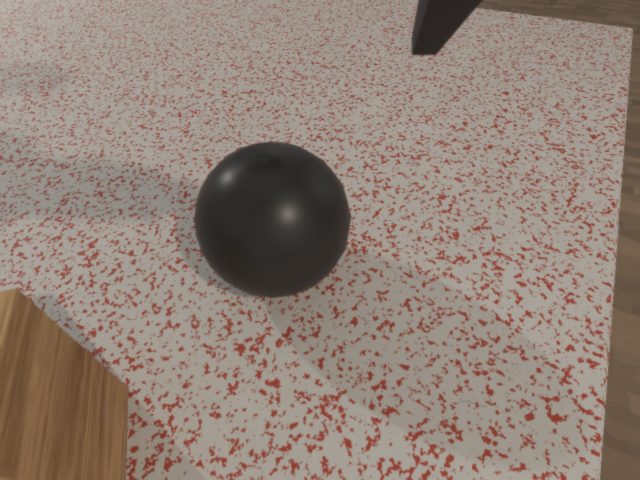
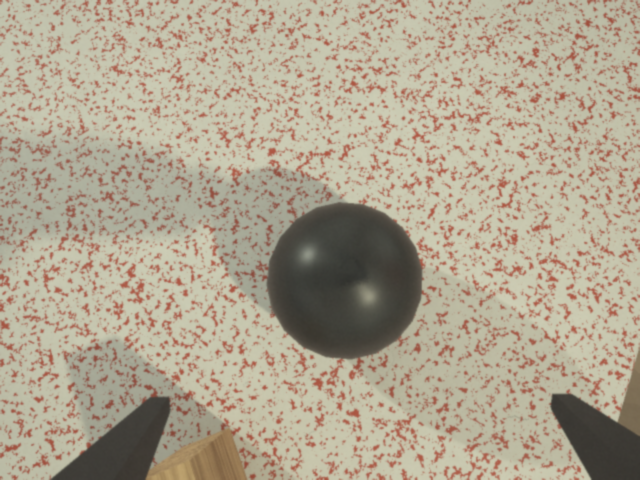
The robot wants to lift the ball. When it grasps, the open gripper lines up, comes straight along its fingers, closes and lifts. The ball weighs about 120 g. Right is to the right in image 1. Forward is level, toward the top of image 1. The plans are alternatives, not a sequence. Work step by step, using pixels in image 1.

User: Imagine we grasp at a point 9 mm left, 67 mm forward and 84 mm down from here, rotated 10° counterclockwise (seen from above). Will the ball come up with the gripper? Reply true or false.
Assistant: Open fingertips: (144, 177) and (344, 159)
Their height above the table: 51 mm
Way in: clear.
The fingers overlap it by 25 mm from their tips.
They meet a corner or a slope.
That's too steep for friction to hold.
Answer: false

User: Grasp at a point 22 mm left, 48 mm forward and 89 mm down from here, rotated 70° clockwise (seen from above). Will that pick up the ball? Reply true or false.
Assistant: Open fingertips: (206, 144) and (227, 285)
Their height above the table: 47 mm
Way in: clear.
The fingers overlap it by 13 mm from their tips.
They meet a corner or a slope.
That's too steep for friction to hold.
Answer: false
